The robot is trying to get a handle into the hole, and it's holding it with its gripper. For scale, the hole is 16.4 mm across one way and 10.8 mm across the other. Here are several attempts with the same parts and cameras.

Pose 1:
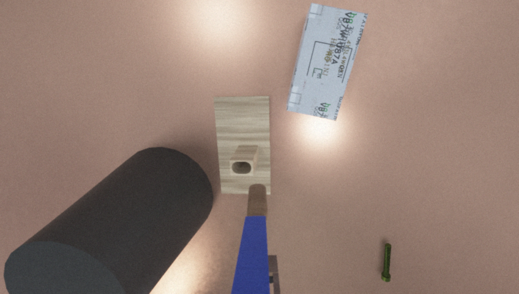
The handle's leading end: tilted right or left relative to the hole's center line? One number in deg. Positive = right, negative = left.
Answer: -6

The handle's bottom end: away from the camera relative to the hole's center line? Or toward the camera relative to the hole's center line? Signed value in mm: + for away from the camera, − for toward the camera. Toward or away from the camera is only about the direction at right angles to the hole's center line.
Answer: 3.0

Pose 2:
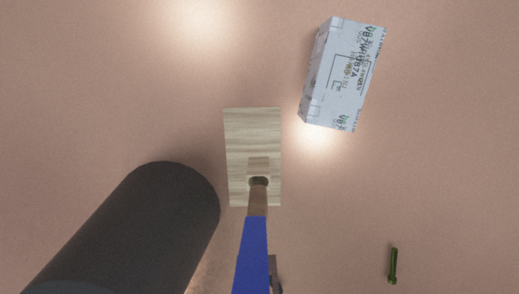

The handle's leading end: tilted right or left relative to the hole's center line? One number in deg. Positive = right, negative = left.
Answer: 0

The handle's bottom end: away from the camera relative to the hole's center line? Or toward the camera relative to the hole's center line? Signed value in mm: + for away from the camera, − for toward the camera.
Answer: 0.0

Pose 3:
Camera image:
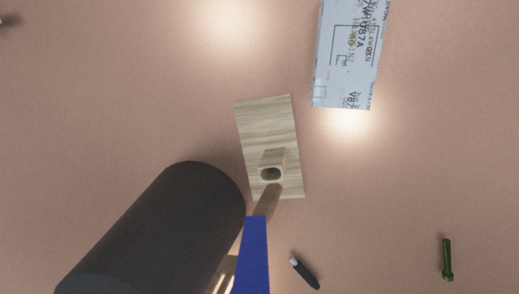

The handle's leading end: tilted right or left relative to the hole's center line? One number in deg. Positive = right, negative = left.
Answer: 6

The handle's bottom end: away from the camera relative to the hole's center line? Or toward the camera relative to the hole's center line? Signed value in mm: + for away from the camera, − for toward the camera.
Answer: 5.1

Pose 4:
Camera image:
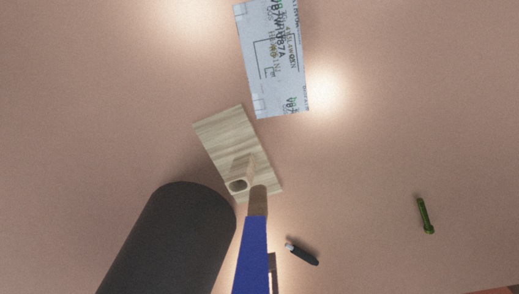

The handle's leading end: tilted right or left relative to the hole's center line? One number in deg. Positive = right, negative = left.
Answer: -3

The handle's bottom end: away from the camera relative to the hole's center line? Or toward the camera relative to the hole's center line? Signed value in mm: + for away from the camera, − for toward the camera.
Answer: -11.7

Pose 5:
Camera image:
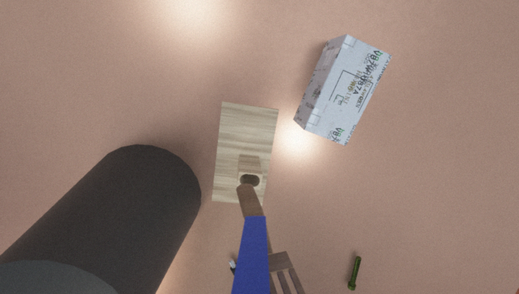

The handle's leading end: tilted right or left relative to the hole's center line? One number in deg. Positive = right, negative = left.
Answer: -9

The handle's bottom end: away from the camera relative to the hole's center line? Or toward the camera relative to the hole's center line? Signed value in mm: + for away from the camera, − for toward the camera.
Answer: -1.1

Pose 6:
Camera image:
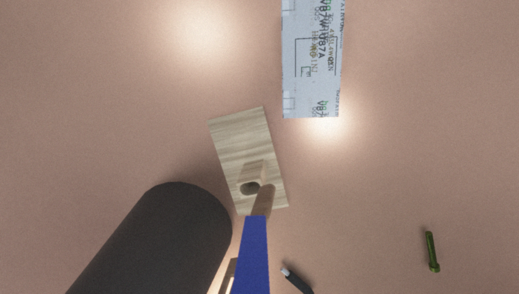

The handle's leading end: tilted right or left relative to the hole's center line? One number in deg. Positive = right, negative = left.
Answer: 4

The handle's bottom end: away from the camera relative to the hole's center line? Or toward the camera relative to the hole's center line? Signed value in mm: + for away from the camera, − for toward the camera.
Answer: -4.5

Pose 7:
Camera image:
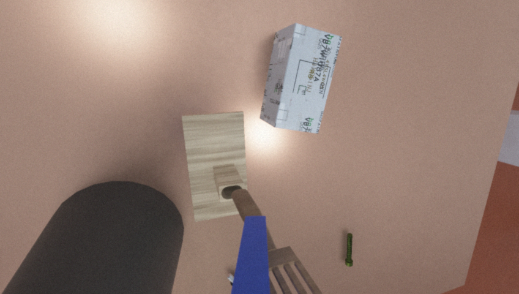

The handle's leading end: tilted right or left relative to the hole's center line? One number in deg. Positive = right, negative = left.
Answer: -2

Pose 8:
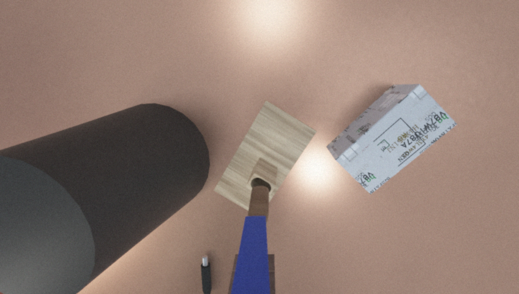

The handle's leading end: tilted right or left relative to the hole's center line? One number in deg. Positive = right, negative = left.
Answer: -4

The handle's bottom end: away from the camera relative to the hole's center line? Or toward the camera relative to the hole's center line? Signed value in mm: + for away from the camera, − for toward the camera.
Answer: 1.8
